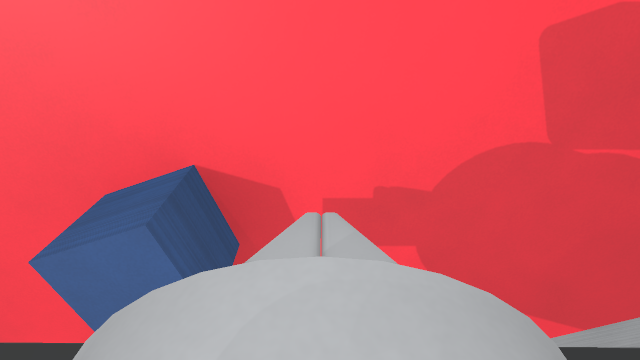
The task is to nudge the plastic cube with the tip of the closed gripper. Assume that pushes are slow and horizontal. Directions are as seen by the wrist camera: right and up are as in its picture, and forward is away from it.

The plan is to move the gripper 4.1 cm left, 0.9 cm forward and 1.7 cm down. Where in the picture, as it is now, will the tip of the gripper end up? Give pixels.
(183, 274)

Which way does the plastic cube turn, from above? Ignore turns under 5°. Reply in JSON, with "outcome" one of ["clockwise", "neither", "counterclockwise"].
{"outcome": "clockwise"}
